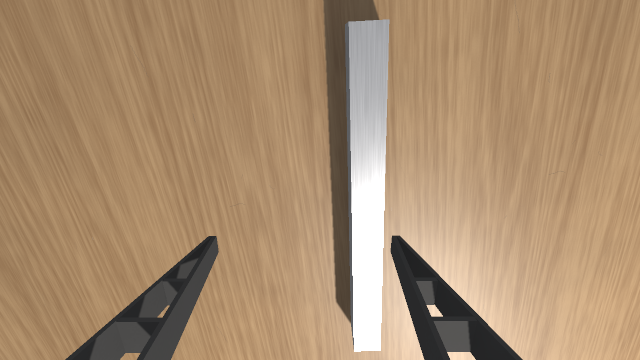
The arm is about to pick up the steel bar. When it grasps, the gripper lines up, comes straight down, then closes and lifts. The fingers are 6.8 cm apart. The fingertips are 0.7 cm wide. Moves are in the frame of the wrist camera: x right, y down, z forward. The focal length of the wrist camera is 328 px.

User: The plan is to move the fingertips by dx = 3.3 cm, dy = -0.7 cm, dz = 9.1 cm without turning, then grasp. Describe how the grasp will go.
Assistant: It's held firmly, and lifts cleanly.
